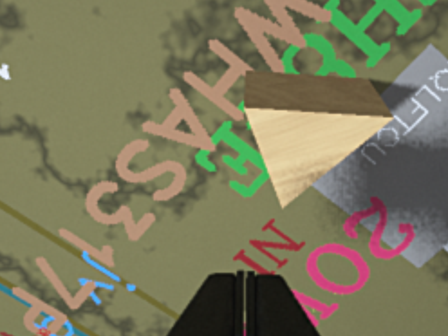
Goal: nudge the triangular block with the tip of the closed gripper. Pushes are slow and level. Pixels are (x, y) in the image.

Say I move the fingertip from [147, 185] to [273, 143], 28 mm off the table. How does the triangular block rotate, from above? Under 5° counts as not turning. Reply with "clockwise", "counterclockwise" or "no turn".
no turn
